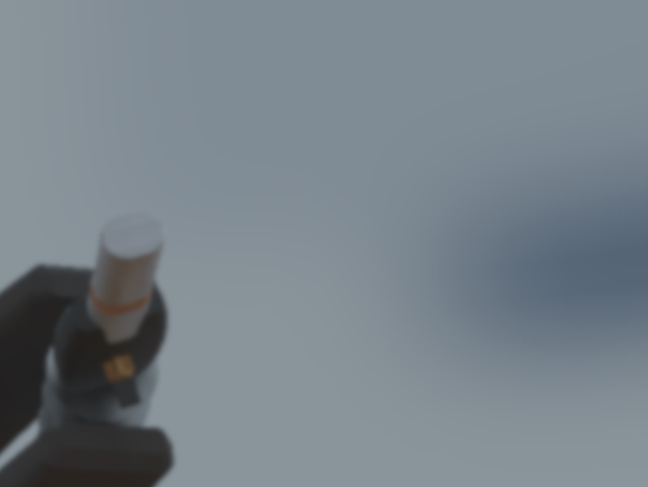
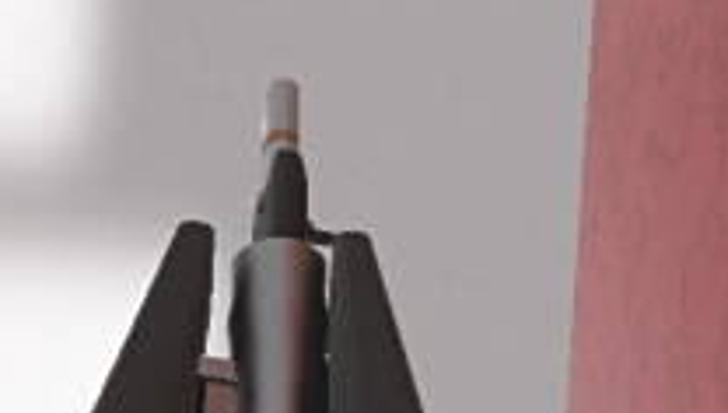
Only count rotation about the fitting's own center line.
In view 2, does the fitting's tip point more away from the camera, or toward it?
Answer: Away

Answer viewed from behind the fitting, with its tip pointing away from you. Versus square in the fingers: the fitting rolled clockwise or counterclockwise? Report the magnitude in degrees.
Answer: Clockwise, 15°

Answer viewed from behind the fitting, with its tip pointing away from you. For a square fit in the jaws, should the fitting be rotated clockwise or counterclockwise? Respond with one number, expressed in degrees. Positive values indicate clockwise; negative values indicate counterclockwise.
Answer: -15

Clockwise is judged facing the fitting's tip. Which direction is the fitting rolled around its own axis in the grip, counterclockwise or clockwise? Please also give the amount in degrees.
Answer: Counterclockwise, 15°

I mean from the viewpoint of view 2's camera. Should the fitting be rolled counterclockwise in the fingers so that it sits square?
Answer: Yes
